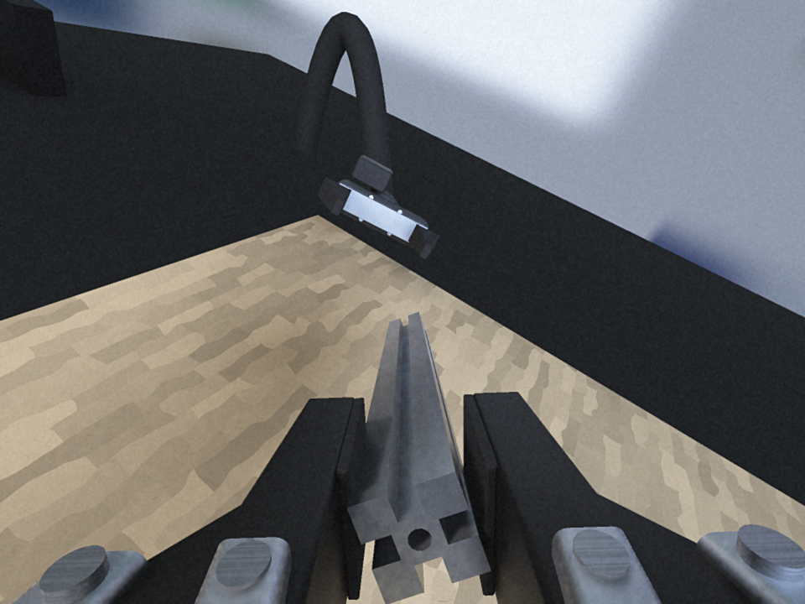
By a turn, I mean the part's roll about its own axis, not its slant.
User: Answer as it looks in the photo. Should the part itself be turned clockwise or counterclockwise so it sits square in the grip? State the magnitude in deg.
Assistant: Clockwise, 18 deg
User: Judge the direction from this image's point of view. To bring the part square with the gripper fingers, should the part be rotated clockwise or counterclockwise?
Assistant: Clockwise
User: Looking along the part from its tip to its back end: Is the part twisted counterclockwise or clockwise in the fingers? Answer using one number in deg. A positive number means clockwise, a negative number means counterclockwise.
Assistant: 18
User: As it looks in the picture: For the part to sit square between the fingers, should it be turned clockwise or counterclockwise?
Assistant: Clockwise
